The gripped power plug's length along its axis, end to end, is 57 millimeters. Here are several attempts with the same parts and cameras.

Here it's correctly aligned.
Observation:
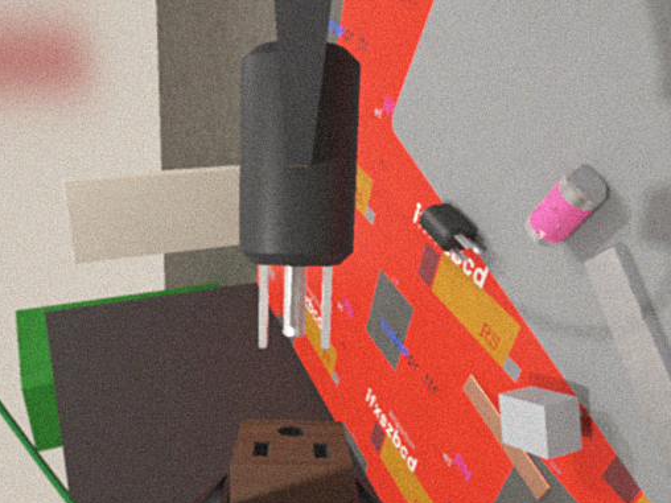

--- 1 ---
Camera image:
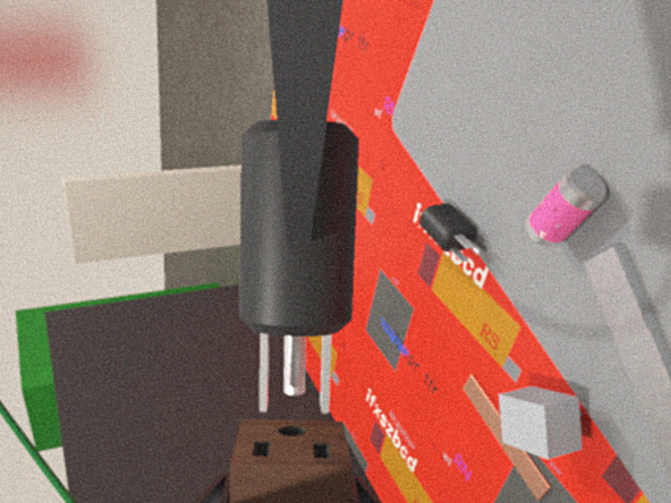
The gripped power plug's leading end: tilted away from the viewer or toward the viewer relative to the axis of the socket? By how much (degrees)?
0.0°

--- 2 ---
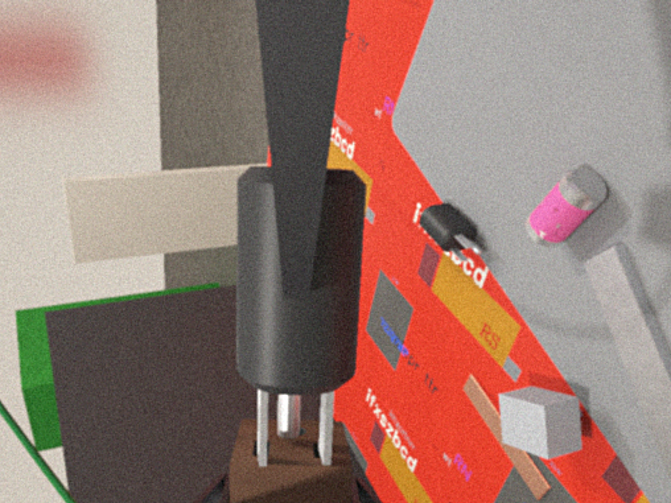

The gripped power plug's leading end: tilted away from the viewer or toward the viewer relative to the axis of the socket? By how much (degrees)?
4.8° away
